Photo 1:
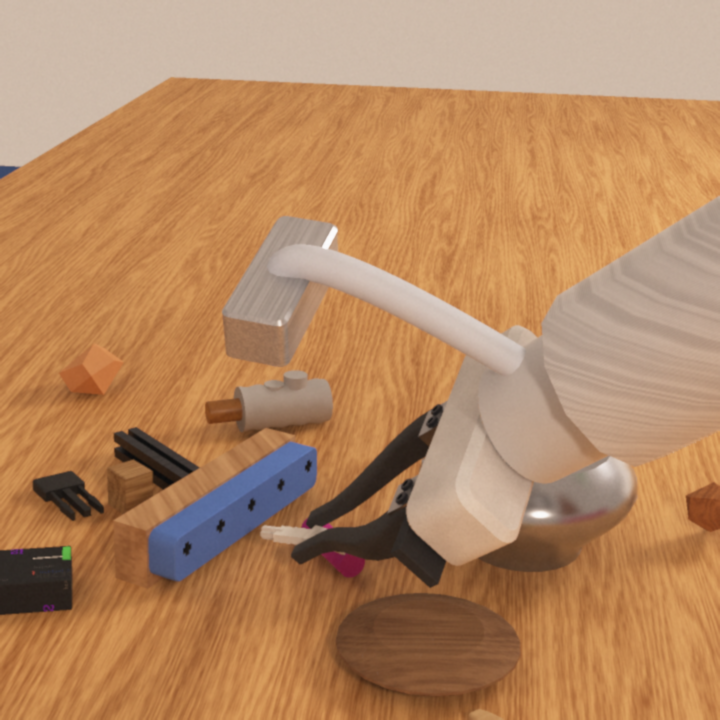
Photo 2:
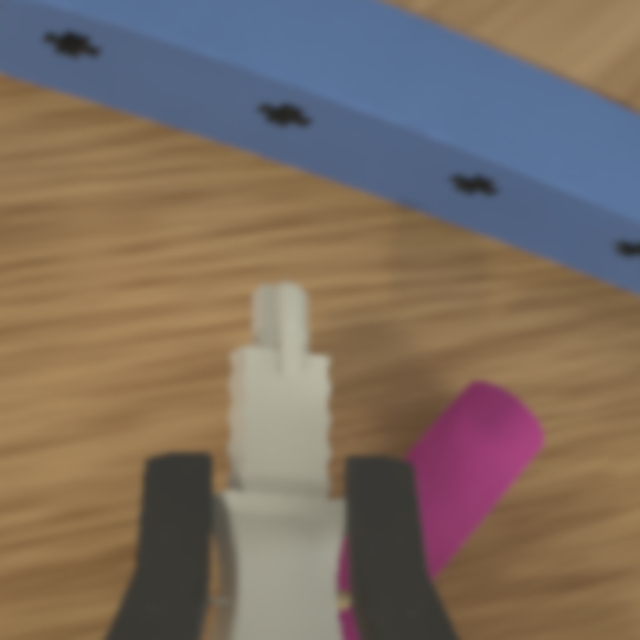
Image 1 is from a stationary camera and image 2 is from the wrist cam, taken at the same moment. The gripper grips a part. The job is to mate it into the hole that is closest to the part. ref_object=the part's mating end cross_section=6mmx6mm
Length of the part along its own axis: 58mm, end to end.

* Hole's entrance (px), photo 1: [220, 526]
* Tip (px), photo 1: [262, 532]
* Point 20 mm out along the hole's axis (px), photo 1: [255, 536]
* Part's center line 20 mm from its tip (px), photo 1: [300, 536]
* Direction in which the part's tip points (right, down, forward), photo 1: [-0.94, -0.06, 0.35]
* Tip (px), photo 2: [280, 289]
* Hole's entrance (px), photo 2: [284, 115]
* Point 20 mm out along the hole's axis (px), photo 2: [254, 266]
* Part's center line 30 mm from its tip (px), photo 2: [278, 544]
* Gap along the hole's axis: 22 mm
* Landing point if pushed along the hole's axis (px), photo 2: [313, 120]
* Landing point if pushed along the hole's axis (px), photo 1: [224, 520]
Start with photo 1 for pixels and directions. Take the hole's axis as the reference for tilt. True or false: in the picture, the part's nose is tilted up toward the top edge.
False
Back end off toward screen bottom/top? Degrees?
Toward screen top, 9°
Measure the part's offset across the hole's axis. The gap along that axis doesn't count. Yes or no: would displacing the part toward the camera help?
Yes
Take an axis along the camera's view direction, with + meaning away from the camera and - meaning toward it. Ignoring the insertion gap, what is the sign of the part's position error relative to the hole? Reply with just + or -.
+
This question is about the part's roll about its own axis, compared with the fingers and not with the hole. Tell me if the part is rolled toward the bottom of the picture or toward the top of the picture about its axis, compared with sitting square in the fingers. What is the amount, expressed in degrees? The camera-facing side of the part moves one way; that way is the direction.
Up, 23 degrees
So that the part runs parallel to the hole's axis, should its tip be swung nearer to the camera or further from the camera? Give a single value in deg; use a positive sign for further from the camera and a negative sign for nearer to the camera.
+5
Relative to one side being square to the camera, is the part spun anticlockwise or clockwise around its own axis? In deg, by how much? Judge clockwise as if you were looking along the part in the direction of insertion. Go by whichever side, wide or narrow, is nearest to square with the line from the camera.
Hard to tell from this view: probably between 0 degrees and 37 degrees anticlockwise. A closer look or another angle would help.
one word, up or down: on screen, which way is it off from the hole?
up
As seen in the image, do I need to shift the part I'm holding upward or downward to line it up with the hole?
downward
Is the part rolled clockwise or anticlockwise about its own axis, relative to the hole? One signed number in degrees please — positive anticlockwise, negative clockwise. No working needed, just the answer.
-2
